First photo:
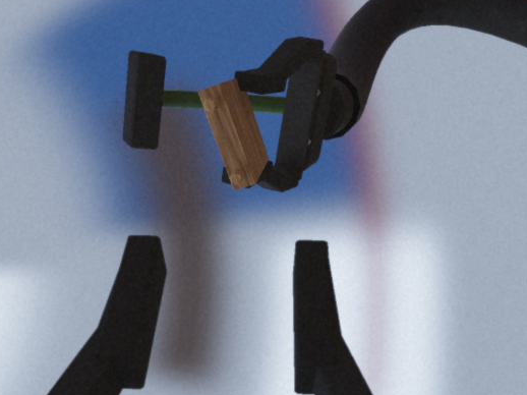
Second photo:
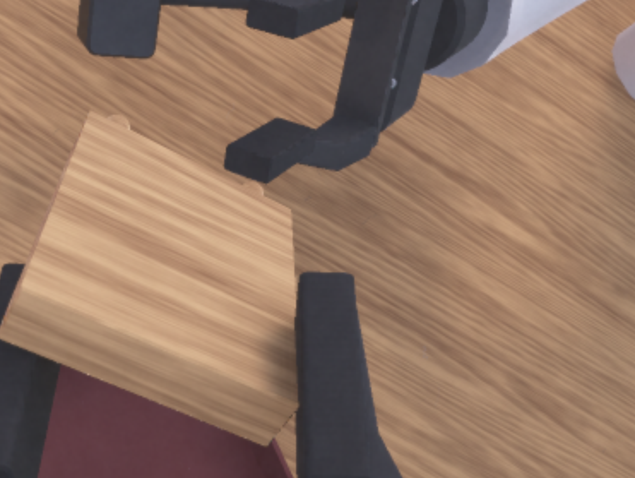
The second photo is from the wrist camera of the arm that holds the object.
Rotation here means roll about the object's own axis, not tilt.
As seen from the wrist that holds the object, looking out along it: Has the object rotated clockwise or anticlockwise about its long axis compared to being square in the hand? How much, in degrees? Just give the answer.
Clockwise, 28°
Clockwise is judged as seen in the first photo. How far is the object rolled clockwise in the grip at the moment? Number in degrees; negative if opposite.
-28
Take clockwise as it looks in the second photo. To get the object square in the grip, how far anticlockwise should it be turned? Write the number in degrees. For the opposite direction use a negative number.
+28
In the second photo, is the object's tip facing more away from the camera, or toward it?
Away
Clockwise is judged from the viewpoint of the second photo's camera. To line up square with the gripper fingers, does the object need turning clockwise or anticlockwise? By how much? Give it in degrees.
Anticlockwise, 28°
